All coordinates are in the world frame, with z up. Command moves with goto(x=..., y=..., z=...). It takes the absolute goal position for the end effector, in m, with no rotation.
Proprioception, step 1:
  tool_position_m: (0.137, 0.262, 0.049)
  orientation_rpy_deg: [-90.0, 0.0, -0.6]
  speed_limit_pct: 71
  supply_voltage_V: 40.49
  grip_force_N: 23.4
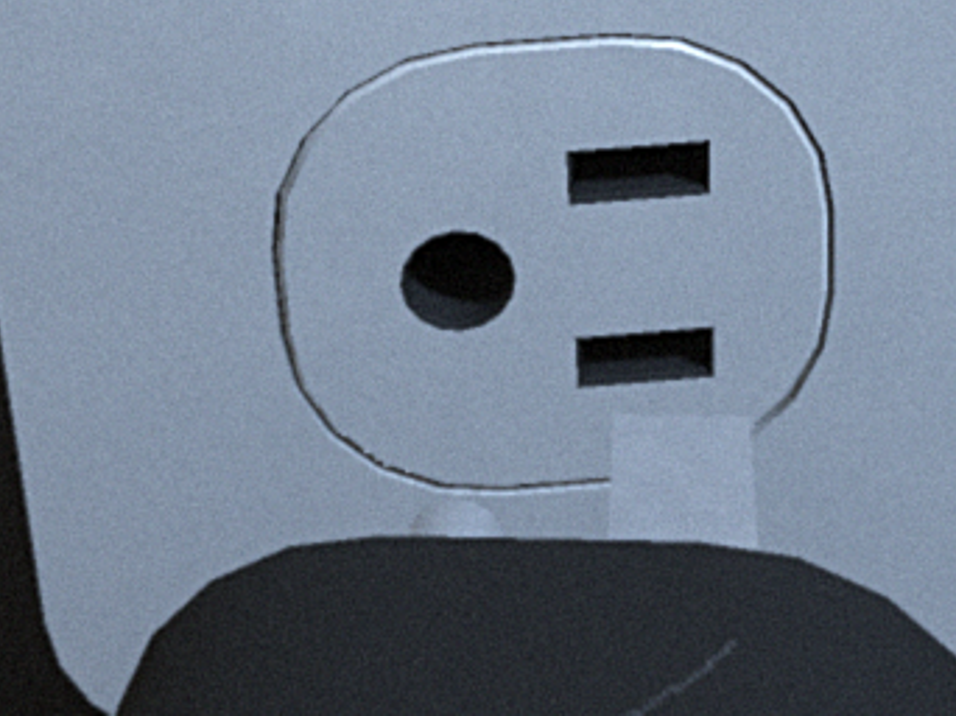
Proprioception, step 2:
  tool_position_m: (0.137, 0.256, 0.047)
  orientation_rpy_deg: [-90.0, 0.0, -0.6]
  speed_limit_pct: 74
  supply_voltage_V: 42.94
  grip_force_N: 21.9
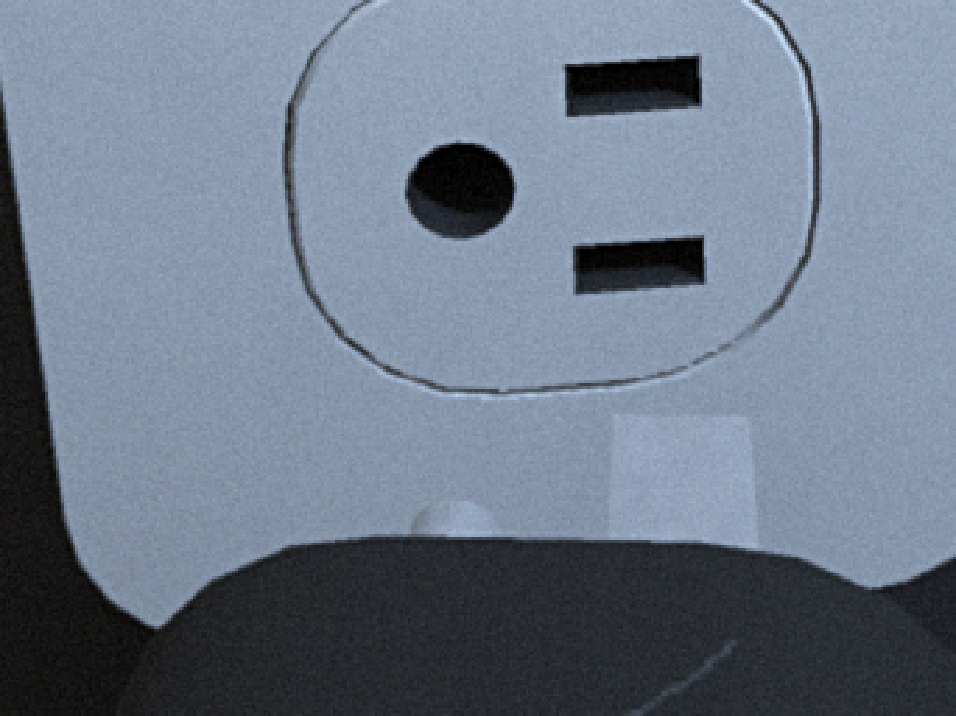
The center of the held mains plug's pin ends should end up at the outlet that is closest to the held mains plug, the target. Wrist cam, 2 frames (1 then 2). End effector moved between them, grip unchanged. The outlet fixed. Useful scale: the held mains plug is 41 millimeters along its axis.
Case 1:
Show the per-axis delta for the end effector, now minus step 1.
(0.000, -0.006, -0.002)
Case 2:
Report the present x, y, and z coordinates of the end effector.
(0.137, 0.256, 0.047)
